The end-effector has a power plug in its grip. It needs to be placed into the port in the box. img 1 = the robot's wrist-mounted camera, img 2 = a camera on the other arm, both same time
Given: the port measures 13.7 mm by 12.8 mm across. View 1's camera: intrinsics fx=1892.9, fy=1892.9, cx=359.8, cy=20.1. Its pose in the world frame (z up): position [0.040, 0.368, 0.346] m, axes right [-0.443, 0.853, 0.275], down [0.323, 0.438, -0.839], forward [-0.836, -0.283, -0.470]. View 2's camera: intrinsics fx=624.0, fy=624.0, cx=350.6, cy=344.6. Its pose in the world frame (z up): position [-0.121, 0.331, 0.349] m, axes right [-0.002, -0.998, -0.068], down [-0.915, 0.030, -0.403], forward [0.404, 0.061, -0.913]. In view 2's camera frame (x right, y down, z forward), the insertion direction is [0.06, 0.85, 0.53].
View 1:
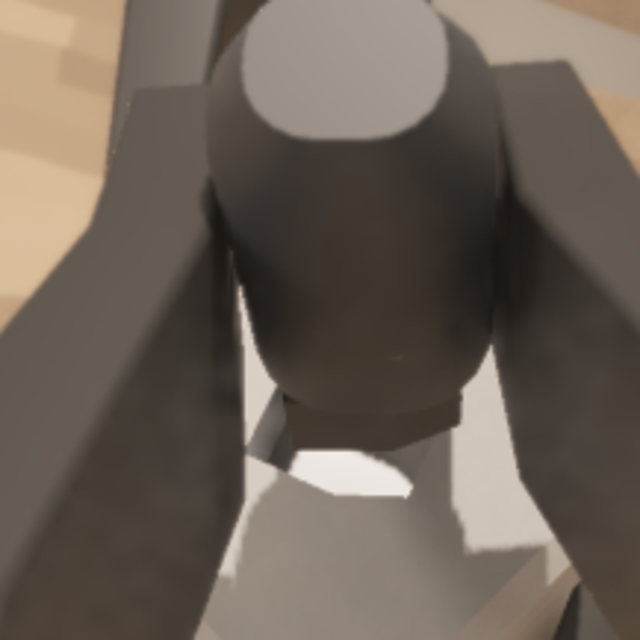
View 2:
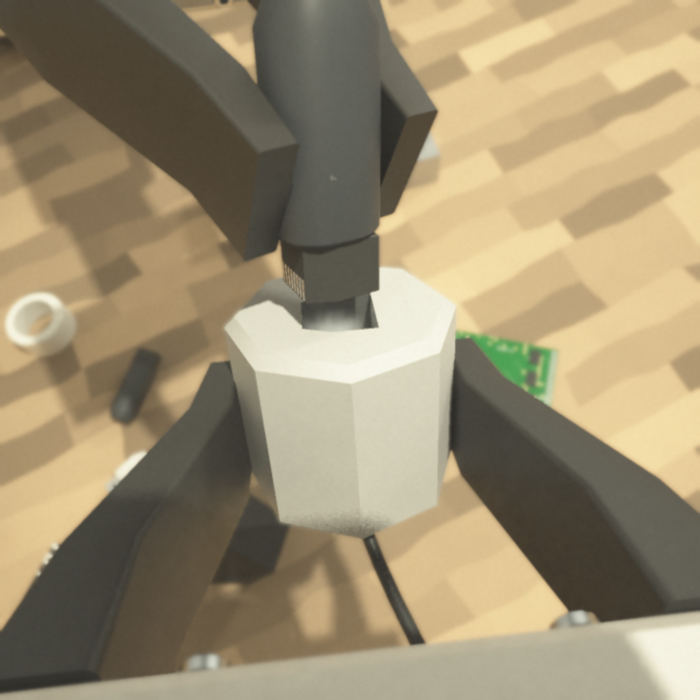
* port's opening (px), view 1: [356, 407]
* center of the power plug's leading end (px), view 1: [379, 367]
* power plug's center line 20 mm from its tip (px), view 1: [366, 251]
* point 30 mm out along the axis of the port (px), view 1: [344, 248]
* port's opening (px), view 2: [337, 311]
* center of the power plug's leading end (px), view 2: [327, 284]
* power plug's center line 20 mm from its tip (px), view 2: [322, 164]
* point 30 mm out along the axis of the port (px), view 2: [323, 135]
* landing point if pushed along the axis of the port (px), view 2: [330, 316]
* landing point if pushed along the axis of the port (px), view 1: [380, 395]

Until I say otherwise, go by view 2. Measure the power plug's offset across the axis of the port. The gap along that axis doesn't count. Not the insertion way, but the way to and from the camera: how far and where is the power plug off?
2 mm too close to the camera

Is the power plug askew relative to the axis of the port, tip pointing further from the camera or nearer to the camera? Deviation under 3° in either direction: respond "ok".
ok

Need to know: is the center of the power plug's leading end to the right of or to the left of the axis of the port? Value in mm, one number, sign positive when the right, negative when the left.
-1

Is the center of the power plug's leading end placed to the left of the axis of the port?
yes

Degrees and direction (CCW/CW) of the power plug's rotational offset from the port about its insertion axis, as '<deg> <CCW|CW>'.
23.2 CCW

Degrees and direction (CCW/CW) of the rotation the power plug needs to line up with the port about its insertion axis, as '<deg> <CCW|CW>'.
23.2 CW

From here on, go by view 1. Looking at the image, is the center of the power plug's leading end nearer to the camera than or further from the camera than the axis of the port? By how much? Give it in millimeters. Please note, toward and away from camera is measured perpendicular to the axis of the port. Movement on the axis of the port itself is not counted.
1 mm further

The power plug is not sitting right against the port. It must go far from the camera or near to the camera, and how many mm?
Near to the camera, by 1 mm.

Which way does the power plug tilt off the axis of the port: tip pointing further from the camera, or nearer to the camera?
nearer

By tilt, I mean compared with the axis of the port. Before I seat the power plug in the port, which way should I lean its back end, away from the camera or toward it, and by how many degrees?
Toward the camera, by 1.6 degrees.
